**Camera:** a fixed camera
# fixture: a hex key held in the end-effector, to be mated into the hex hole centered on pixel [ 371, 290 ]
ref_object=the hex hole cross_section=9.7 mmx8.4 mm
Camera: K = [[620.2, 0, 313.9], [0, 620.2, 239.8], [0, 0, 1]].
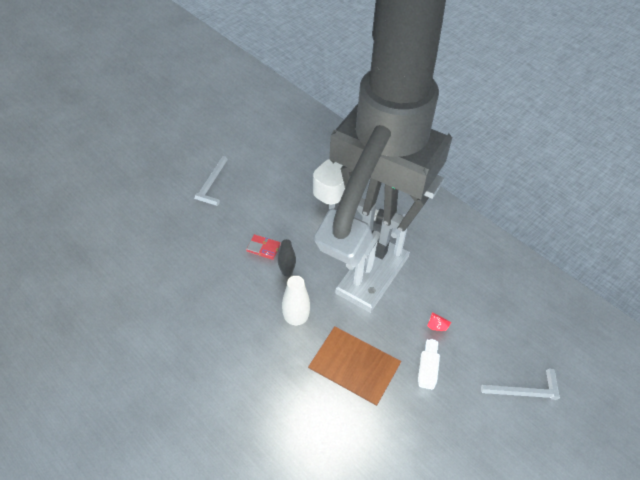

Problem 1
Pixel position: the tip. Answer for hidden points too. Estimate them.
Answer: x=367, y=269

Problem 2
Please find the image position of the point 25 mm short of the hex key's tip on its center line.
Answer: x=370, y=258

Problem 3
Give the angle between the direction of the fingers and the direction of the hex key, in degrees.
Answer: 7

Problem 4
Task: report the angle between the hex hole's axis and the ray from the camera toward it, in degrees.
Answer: 33

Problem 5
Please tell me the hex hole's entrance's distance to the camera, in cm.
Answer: 68.1 cm

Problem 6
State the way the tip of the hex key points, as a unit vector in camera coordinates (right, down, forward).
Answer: [-0.03, 0.50, 0.87]

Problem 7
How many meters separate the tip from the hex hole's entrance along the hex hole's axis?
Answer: 0.0076 m

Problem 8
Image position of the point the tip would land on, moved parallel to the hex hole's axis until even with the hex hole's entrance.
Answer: x=366, y=273

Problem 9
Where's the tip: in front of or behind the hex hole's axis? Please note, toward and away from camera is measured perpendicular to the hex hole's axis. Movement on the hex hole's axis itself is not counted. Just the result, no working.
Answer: Behind

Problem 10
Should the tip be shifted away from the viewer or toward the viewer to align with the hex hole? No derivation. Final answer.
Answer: Toward

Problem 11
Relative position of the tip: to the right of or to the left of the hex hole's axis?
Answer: Left

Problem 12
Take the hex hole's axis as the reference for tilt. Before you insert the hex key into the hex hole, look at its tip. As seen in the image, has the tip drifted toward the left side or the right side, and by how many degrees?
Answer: The left side, 2 degrees

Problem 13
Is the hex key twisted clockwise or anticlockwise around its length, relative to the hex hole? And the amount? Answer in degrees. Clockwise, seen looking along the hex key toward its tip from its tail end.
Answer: Hard to tell from this view: probably between 8° clockwise and 26° anticlockwise. A closer look or another angle would help.

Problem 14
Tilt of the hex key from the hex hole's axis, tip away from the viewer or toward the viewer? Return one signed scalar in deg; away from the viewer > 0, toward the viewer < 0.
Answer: 7

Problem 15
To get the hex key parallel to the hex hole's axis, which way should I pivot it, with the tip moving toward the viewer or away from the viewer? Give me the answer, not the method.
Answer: Toward
